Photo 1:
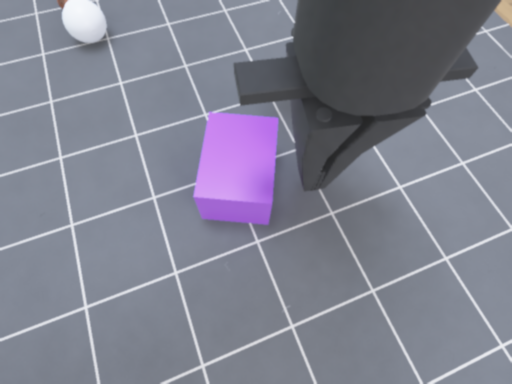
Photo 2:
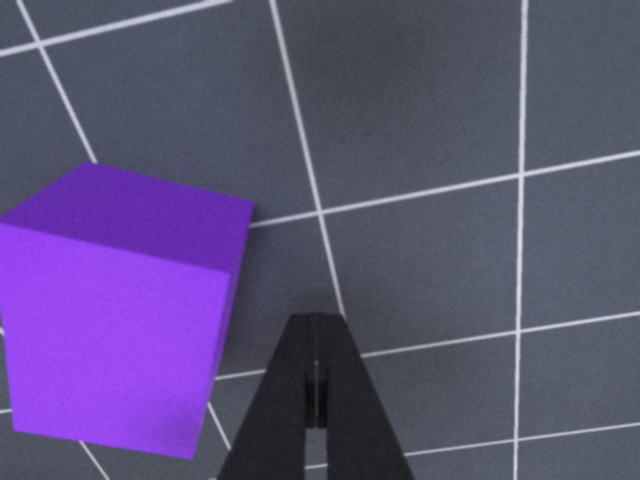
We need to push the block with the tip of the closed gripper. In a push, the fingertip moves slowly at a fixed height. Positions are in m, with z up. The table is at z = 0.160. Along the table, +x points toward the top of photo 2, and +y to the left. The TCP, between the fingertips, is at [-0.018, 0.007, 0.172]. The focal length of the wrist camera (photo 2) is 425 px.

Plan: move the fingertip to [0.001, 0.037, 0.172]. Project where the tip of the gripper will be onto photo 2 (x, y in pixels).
[191, 271]

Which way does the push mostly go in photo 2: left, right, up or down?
left

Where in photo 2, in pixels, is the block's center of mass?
[139, 310]

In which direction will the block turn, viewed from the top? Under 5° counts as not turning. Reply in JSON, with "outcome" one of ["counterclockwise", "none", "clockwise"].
{"outcome": "counterclockwise"}
